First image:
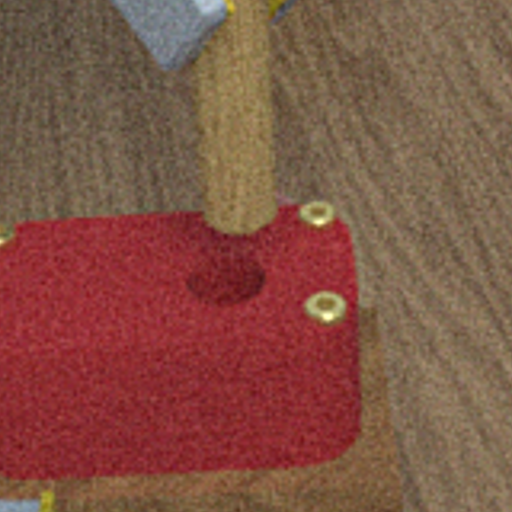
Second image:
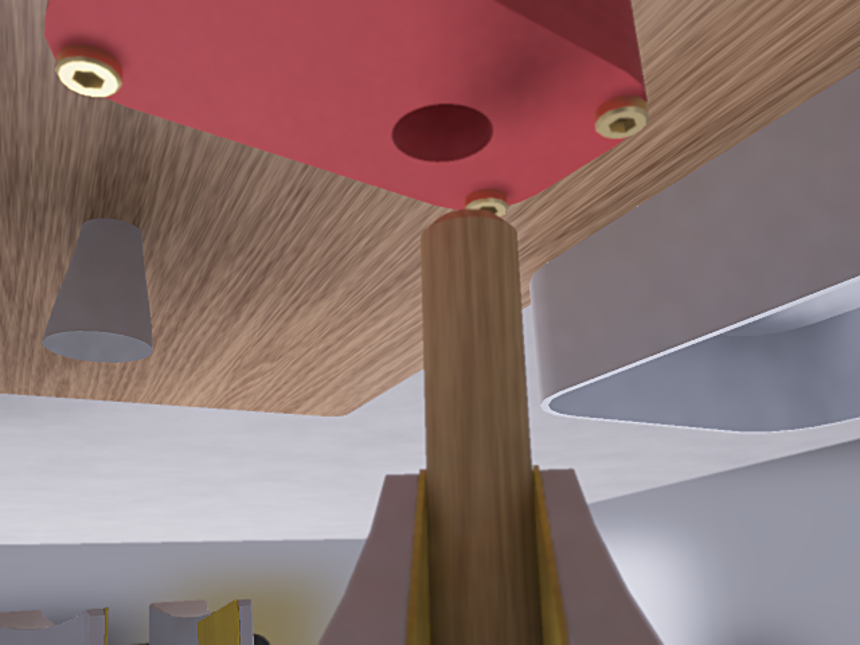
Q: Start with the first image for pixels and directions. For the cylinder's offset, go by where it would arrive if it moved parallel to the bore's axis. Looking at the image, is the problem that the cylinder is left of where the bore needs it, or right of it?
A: It's right of it.
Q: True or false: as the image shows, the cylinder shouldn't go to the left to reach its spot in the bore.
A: False
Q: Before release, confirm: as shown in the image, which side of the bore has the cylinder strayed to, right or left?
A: Right
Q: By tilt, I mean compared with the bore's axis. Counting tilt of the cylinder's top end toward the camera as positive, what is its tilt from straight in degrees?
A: 2.8°
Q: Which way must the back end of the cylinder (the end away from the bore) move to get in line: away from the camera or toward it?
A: Away from the camera
